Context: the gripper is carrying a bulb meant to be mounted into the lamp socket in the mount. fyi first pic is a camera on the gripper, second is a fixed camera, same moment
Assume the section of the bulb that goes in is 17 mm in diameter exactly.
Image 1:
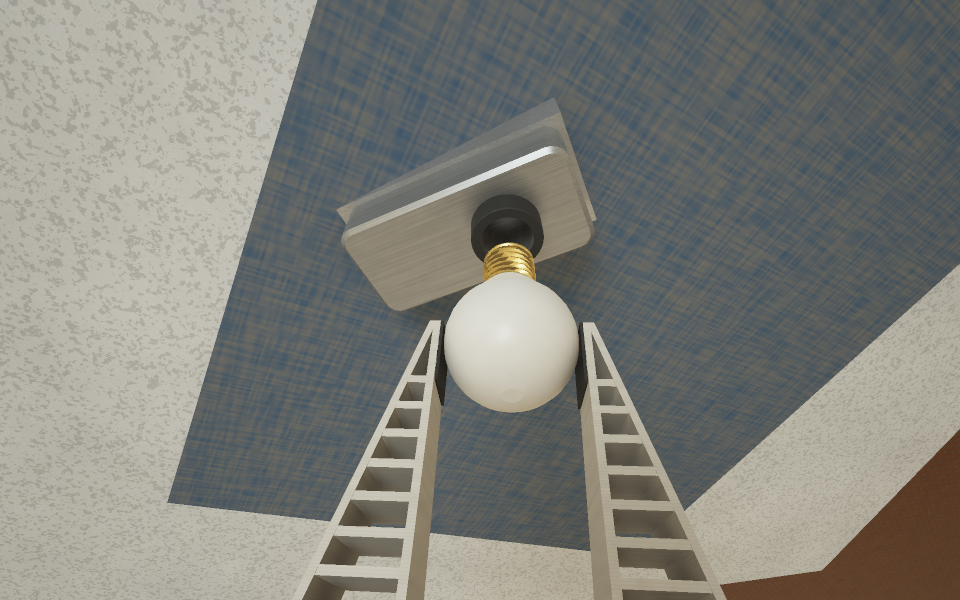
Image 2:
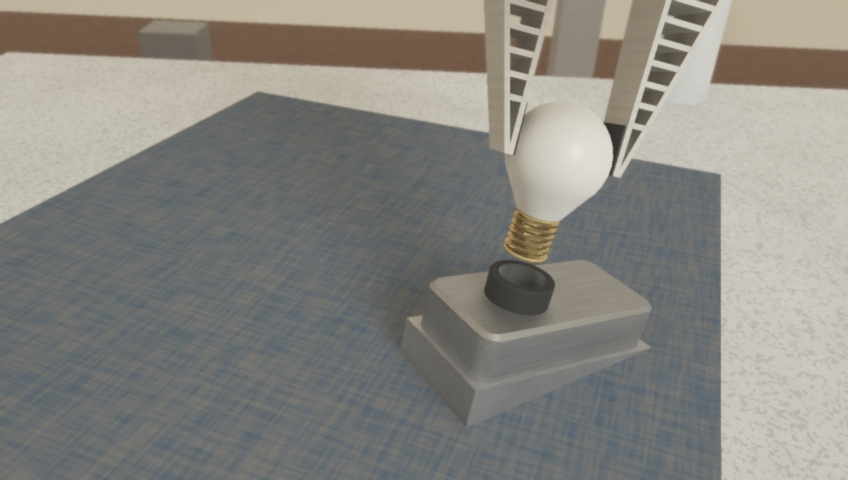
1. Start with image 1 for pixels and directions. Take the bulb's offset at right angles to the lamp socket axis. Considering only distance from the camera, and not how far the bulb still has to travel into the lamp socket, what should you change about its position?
Move it closer to the camera

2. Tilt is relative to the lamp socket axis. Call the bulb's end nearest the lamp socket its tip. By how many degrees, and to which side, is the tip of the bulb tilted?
3° to the right

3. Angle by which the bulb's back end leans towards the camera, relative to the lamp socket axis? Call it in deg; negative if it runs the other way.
0
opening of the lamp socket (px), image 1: (507, 240)
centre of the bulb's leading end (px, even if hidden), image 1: (509, 262)
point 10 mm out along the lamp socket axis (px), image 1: (509, 257)
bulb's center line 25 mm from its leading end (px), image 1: (510, 311)
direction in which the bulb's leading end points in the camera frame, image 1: [0.03, -0.64, 0.77]
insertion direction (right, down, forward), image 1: [-0.01, -0.64, 0.77]
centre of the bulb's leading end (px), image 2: (524, 252)
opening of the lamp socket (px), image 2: (522, 275)
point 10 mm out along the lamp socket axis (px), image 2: (529, 251)
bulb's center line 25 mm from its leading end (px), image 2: (545, 190)
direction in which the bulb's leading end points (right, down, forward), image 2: [-0.24, 0.88, 0.41]
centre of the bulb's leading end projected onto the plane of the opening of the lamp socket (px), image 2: (519, 270)
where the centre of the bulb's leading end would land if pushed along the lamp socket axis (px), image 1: (507, 249)

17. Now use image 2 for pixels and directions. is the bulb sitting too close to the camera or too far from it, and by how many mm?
too far from the camera, 3.3 mm

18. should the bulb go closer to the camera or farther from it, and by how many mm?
closer to the camera, 3.3 mm
